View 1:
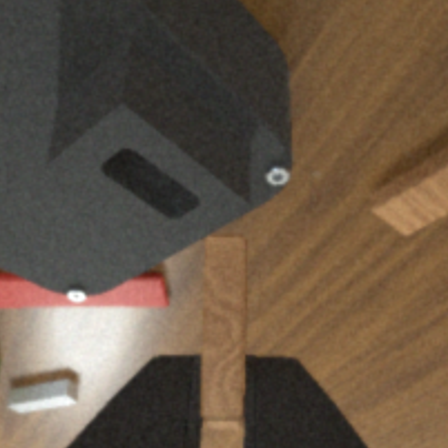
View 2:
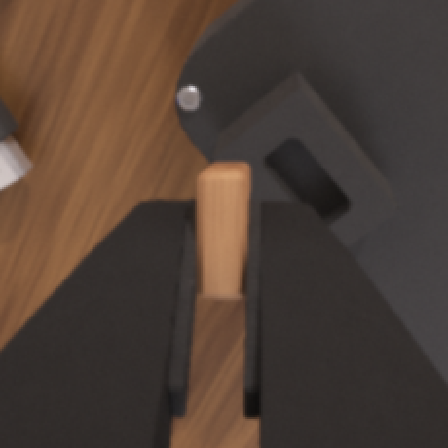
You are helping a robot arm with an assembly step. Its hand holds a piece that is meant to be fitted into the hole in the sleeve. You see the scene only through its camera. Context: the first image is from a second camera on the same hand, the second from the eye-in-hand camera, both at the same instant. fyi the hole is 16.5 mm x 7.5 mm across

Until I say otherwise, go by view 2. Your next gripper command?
Tilt the piece's rear end 16° away from the viewer, pivoting on its tip. Twist it 41° anticlockwise, as seen from its rear end. Shift the piece 12 mm to the right. Then push it straight in.
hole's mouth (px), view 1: (152, 186)
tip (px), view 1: (227, 251)
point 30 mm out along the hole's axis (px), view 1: (137, 351)
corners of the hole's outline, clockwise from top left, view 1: (95, 168), (127, 144), (205, 202), (173, 221)
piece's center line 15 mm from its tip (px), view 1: (225, 347)
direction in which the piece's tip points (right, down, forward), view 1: [0.02, -0.99, 0.15]
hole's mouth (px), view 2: (307, 184)
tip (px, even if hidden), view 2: (229, 211)
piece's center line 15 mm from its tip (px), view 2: (225, 224)
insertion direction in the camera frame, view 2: [0.02, -0.41, 0.91]
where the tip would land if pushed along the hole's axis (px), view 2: (233, 182)
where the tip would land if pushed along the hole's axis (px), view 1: (229, 186)
